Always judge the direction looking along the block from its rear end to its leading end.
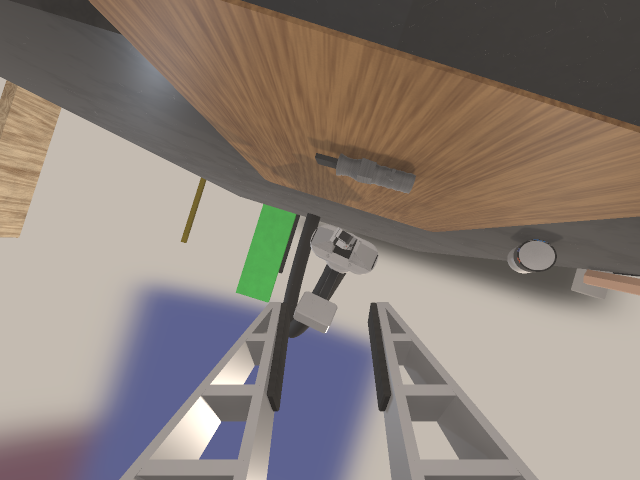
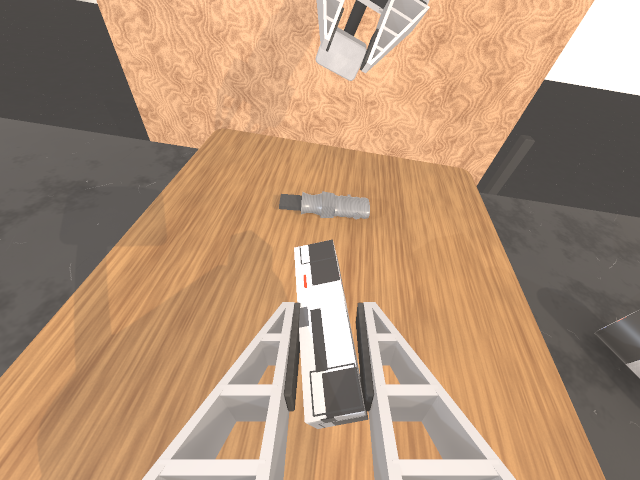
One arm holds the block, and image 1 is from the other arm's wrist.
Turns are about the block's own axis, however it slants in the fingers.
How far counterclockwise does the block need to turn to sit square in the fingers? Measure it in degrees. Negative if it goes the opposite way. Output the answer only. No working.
-10

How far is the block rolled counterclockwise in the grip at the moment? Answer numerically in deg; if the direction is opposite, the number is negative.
+10
